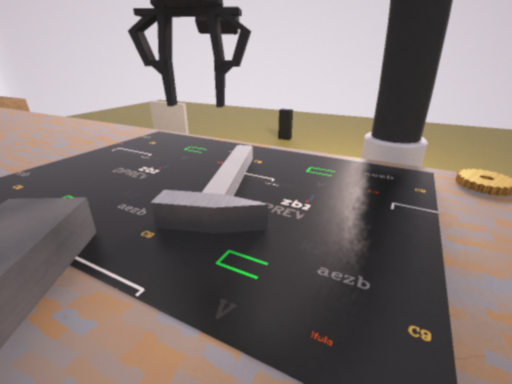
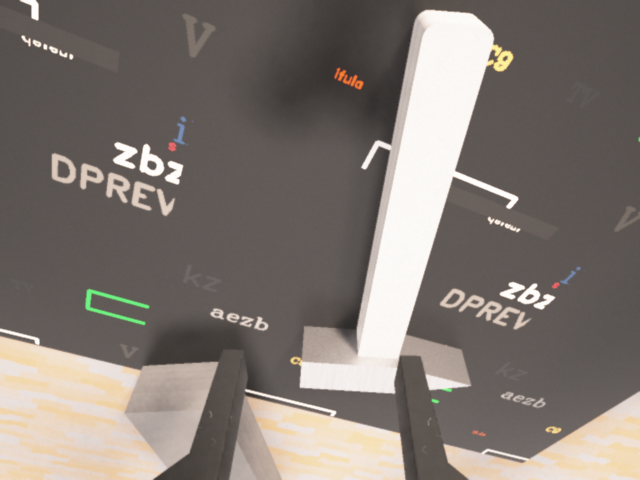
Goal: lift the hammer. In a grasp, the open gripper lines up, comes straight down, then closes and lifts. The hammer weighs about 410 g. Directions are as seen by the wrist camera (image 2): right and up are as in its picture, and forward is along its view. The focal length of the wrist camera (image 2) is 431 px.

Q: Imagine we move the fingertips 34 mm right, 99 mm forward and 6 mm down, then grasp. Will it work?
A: Yes.

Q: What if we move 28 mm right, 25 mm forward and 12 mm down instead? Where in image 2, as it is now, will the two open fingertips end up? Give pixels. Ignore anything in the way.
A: (332, 376) and (459, 380)

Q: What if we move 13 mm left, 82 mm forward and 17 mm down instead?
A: (248, 351) and (342, 354)
